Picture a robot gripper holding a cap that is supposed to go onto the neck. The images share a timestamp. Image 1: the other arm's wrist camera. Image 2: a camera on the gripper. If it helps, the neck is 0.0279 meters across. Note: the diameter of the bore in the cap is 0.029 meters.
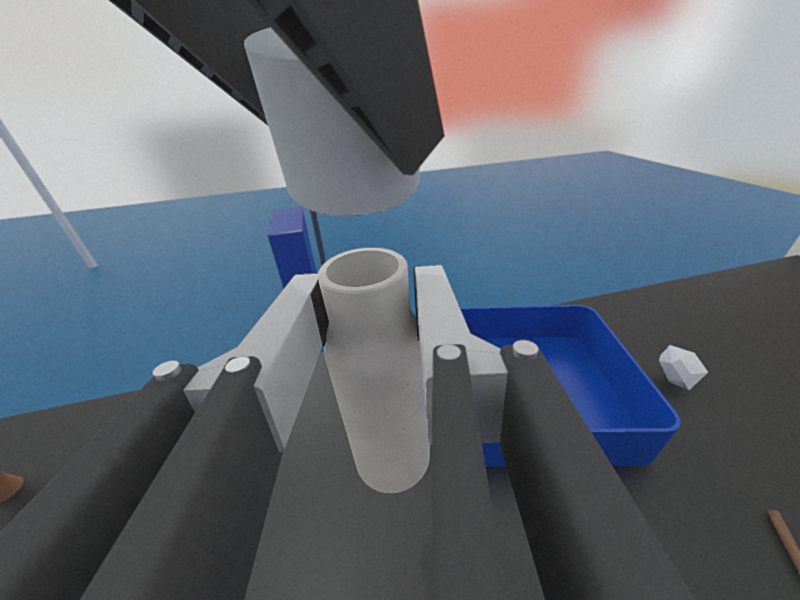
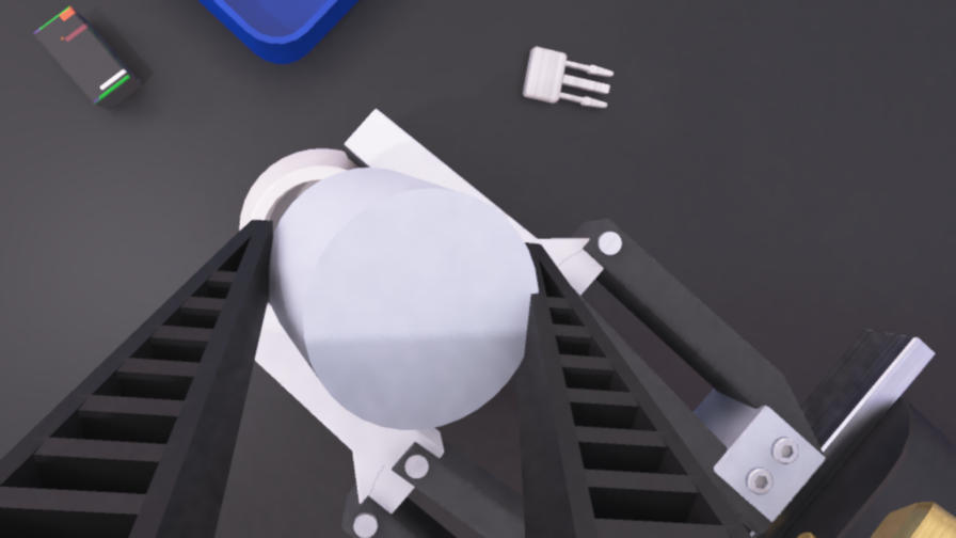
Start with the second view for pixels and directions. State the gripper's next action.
Swing the cap's tail end 13° left and 7° up in the image, pivoting on its leading end. Move the cap 7.1 mm left and 2.8 mm up in the image. Then guide it straight on.
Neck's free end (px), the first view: (362, 266)
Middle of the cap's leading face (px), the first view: (354, 178)
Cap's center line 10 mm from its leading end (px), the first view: (348, 135)
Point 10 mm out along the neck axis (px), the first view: (357, 237)
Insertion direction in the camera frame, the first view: [0.07, 0.82, 0.57]
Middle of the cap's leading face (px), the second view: (368, 268)
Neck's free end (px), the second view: (323, 240)
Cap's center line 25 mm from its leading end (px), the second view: (421, 308)
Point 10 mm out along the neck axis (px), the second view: (323, 243)
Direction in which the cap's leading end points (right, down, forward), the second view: [-0.40, -0.20, 0.90]
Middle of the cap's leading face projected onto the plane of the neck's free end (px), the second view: (361, 254)
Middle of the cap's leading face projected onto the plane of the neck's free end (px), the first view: (369, 278)
